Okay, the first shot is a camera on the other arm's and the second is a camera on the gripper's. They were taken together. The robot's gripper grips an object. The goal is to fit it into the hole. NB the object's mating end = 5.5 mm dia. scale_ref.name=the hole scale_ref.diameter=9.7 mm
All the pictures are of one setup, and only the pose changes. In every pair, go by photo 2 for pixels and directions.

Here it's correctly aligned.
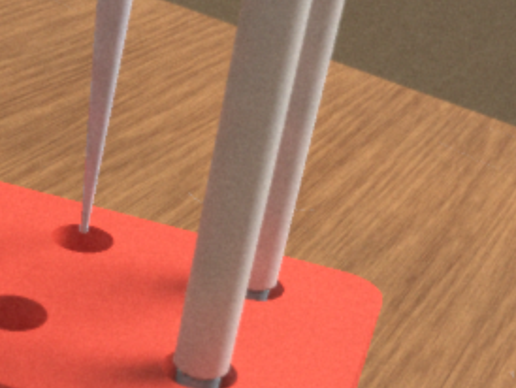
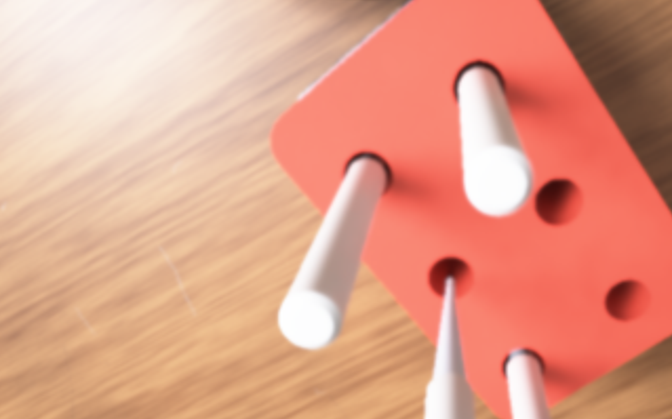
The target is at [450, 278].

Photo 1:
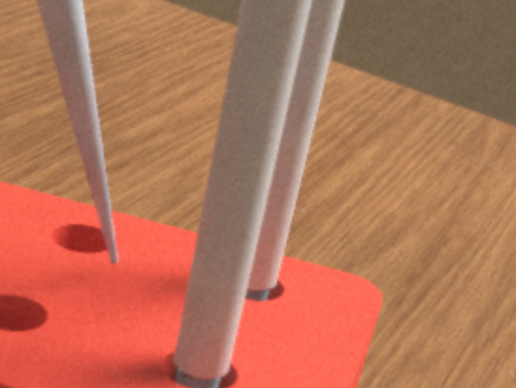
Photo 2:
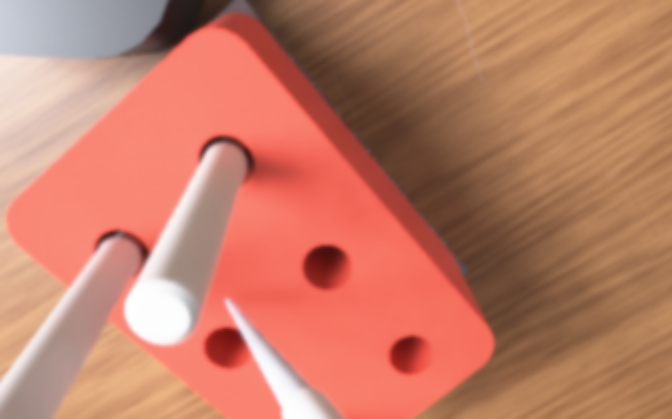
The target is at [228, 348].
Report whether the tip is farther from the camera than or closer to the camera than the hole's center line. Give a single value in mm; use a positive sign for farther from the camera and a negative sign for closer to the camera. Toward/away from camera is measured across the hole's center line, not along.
-11.2
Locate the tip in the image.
[228, 300]
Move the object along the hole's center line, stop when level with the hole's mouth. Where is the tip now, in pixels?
[229, 296]
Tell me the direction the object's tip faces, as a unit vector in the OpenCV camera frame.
[-0.50, -0.42, 0.76]
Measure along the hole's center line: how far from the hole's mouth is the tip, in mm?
2.1 mm

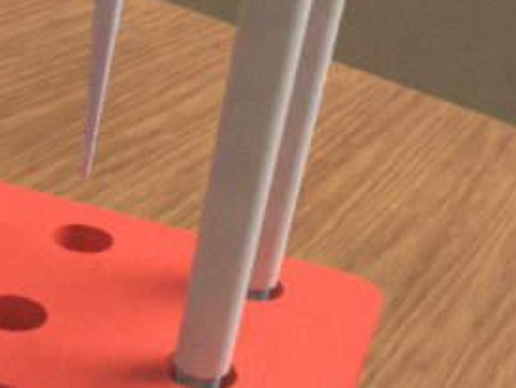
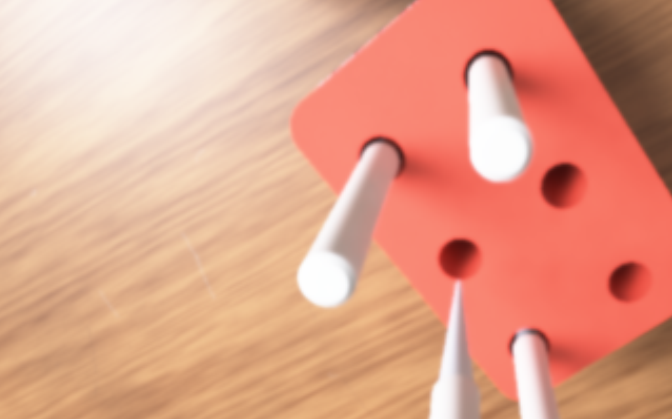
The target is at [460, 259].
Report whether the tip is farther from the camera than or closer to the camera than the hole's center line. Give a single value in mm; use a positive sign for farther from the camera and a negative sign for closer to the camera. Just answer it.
1.7
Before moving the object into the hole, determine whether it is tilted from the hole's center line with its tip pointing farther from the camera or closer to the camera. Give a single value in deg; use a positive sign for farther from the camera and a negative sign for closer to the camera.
0
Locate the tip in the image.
[459, 283]
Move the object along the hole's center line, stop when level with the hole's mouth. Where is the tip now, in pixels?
[459, 266]
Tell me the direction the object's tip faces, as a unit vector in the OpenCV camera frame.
[0.02, -0.48, 0.88]
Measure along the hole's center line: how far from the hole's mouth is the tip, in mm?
9.4 mm

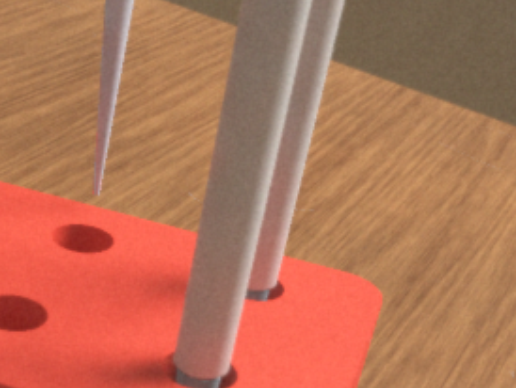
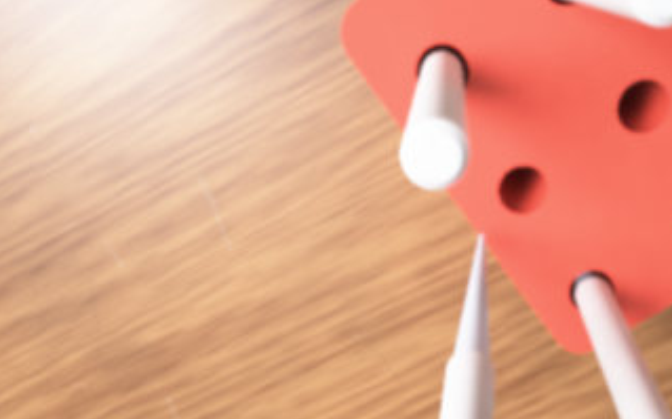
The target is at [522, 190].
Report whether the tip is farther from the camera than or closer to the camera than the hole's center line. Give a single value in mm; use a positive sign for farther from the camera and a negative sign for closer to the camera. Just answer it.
6.4
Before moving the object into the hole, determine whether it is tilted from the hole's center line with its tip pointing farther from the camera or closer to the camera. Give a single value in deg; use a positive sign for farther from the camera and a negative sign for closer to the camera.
-6
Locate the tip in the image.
[482, 236]
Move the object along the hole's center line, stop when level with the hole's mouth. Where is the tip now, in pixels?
[482, 232]
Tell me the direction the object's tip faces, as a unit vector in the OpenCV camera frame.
[0.07, -0.59, 0.80]
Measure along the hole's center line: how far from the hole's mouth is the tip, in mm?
2.5 mm

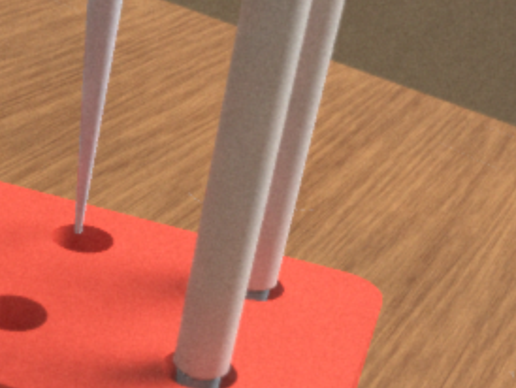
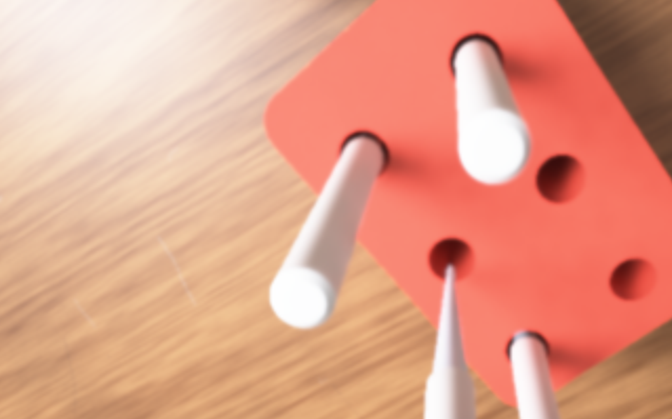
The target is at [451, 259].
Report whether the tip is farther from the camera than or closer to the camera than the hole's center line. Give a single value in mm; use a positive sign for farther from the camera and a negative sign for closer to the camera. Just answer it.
1.8
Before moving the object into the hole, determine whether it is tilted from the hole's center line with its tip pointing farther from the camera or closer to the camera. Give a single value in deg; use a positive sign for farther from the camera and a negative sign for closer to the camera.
-1
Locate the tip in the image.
[451, 268]
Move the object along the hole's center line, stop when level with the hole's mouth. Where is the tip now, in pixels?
[451, 268]
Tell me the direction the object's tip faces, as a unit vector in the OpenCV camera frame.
[0.00, -0.51, 0.86]
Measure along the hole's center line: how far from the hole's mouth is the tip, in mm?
0.2 mm
